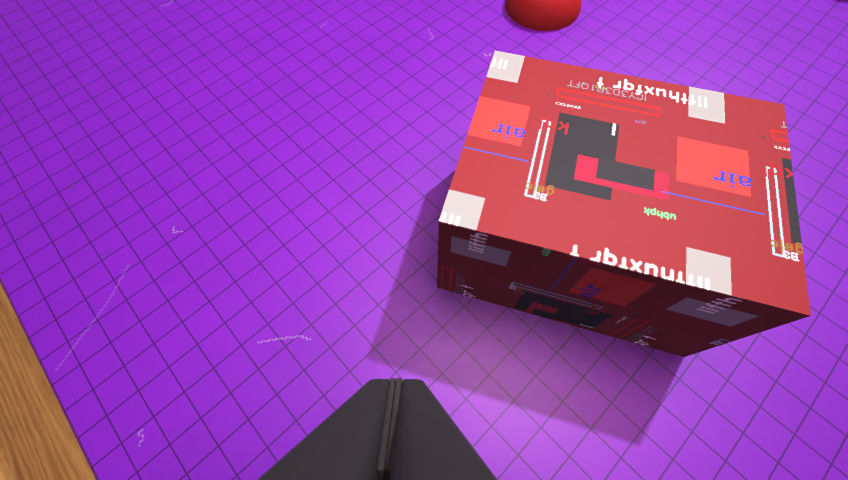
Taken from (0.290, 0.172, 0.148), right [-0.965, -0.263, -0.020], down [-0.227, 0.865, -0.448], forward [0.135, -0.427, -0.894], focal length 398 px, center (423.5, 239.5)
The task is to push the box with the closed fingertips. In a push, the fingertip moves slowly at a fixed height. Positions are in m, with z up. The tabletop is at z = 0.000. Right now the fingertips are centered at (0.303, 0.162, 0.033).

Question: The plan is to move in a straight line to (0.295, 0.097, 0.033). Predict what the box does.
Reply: It slides, and turns clockwise by about 20° (seen from above).

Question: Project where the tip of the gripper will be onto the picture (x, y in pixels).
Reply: (473, 196)

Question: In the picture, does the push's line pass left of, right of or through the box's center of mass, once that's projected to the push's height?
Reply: Left of it

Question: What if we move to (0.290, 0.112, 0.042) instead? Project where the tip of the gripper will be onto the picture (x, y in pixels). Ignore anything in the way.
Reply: (483, 224)

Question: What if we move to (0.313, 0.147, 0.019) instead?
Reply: (383, 334)

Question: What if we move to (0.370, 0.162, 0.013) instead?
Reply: (213, 337)
